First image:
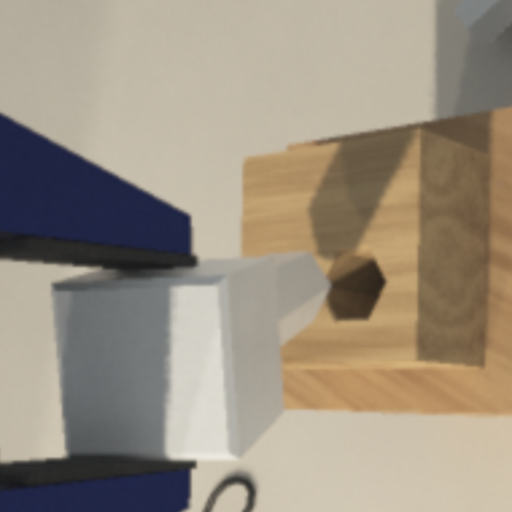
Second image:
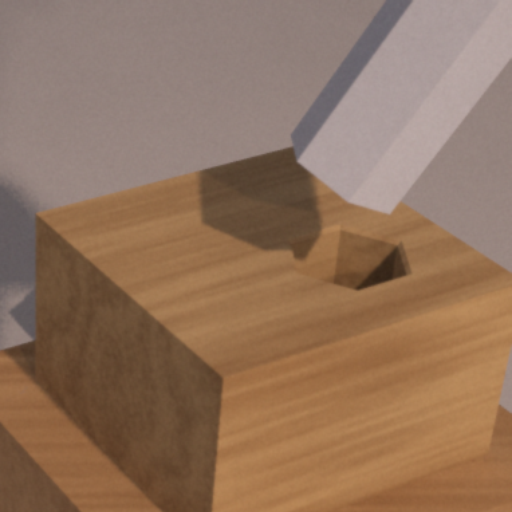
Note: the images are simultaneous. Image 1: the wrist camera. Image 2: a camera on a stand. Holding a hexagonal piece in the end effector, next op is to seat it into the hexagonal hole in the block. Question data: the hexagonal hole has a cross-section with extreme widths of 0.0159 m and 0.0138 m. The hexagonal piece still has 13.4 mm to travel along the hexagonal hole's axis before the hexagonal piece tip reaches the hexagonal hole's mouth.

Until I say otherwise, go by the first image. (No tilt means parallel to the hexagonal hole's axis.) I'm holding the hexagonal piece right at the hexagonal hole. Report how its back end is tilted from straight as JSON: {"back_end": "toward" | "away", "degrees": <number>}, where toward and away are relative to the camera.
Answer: {"back_end": "toward", "degrees": 29}
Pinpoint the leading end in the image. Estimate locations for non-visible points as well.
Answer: (292, 287)
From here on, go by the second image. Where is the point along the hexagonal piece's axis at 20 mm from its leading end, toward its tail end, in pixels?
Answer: (443, 34)
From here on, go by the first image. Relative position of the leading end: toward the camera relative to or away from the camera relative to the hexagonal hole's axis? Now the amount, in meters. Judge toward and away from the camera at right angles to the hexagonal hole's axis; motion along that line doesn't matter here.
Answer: away, 0.0042 m
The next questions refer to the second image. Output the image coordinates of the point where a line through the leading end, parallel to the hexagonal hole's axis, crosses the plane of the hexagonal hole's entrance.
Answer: (327, 271)
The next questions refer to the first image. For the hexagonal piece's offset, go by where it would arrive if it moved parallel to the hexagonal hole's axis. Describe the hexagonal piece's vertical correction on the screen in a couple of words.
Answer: Move it up
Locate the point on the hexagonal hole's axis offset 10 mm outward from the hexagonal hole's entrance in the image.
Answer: (322, 278)
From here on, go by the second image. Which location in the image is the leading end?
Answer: (339, 174)
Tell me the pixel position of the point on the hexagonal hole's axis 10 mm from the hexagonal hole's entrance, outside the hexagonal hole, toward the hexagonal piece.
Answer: (358, 185)
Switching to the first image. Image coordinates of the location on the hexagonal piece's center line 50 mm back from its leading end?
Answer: (231, 321)
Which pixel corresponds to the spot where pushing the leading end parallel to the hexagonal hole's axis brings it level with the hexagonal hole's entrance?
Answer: (332, 293)
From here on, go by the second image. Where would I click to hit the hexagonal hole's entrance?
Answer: (348, 256)
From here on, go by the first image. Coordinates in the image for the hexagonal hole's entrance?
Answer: (351, 284)
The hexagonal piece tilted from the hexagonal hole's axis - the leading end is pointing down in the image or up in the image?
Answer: up
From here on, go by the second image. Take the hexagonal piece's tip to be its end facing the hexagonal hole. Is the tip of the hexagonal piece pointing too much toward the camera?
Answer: Yes
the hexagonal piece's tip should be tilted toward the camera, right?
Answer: no
